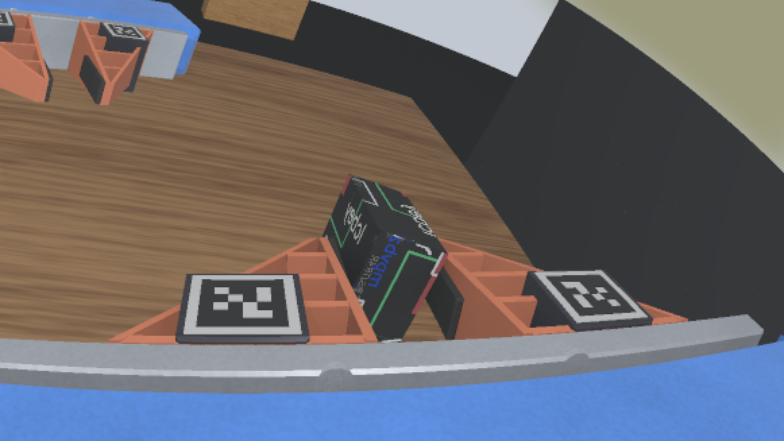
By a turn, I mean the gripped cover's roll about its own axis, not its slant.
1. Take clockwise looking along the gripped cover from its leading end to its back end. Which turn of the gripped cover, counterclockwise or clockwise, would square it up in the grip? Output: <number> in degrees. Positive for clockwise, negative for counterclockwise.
18.2
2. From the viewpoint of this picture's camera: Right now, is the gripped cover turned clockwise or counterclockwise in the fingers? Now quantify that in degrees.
18.2 degrees clockwise
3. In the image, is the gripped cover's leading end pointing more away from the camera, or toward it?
Away
